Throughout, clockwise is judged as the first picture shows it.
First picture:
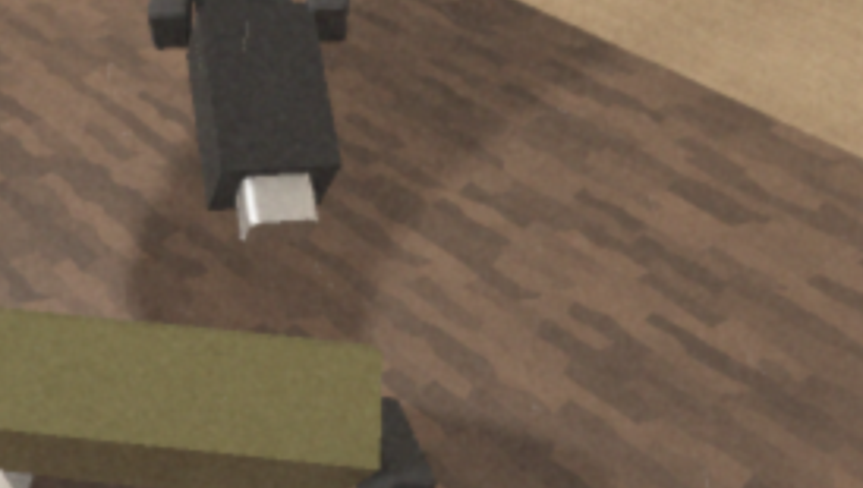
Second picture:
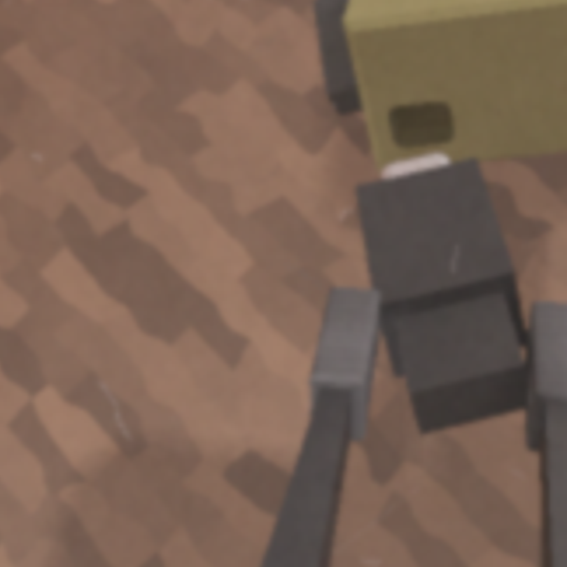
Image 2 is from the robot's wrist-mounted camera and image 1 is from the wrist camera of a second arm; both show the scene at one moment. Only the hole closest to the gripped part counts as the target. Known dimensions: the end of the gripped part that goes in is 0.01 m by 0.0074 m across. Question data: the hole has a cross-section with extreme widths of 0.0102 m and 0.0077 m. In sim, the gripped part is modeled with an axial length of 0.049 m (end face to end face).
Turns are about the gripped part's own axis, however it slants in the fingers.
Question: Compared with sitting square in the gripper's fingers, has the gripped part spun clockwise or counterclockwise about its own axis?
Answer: Clockwise
